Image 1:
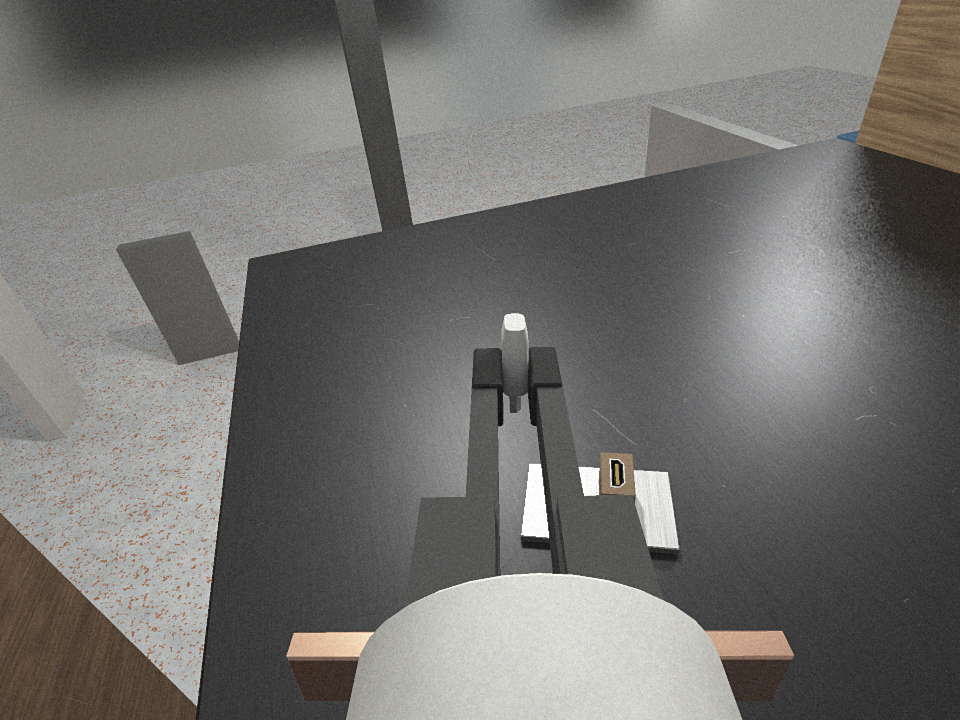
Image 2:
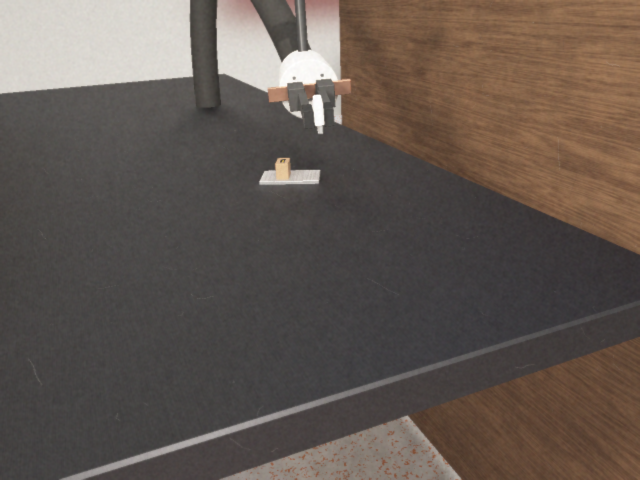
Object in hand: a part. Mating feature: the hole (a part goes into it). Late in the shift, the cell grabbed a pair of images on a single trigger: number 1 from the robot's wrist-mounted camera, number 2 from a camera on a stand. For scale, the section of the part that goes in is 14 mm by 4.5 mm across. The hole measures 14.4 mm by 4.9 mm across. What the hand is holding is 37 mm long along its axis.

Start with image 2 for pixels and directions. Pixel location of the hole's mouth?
(282, 160)

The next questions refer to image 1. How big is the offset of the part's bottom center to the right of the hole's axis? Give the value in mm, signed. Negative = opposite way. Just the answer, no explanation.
-42

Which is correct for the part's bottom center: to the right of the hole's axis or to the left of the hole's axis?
Left

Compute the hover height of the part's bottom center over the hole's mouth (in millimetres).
33 mm

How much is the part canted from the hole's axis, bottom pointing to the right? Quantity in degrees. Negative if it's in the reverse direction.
-2.4

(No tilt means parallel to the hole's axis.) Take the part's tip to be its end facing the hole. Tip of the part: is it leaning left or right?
Left.

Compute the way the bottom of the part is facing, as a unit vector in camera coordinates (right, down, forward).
[0.04, 0.85, 0.53]

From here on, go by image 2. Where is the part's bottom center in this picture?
(320, 131)

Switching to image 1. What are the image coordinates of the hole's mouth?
(617, 472)

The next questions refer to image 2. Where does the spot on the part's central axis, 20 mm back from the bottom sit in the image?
(318, 113)

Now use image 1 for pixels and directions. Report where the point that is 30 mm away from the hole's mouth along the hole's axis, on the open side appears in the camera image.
(622, 421)

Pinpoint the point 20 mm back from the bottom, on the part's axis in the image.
(514, 361)

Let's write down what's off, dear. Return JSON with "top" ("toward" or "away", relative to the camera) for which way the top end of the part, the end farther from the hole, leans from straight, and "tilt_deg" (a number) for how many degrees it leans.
{"top": "away", "tilt_deg": 5.5}

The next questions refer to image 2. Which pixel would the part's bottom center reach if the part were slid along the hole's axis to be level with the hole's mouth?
(321, 161)

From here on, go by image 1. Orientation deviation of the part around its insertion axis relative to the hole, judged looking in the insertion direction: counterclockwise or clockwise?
counterclockwise

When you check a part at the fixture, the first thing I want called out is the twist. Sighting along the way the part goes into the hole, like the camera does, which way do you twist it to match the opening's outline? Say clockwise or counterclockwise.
clockwise

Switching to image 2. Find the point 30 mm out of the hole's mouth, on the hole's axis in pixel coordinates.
(281, 133)

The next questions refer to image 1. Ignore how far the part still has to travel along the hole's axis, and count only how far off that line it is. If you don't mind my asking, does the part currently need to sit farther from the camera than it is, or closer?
closer

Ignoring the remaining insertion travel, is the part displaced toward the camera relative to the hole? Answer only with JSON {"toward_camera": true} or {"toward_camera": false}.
{"toward_camera": false}

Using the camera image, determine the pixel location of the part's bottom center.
(514, 402)

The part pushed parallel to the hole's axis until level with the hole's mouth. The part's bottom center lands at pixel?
(518, 457)
